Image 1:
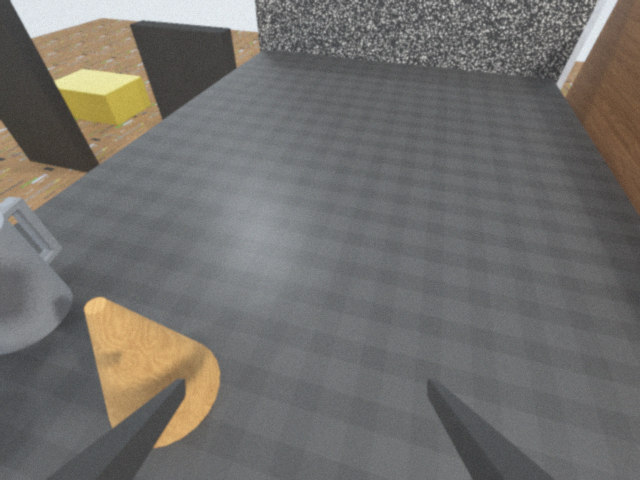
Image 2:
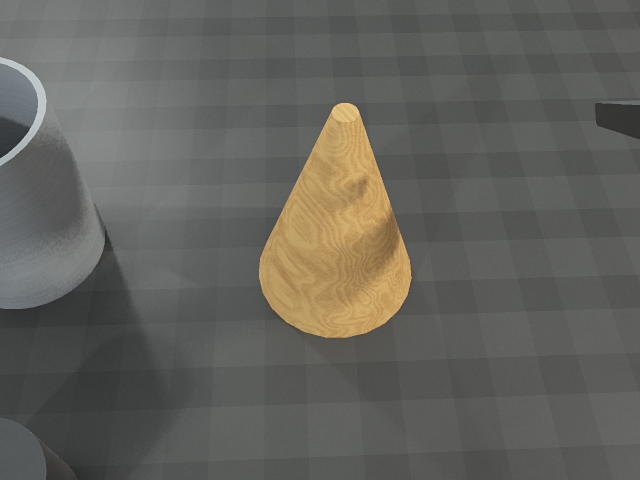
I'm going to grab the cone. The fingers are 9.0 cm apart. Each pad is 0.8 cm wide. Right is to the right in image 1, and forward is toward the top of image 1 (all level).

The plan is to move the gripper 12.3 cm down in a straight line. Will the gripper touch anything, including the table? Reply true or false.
false
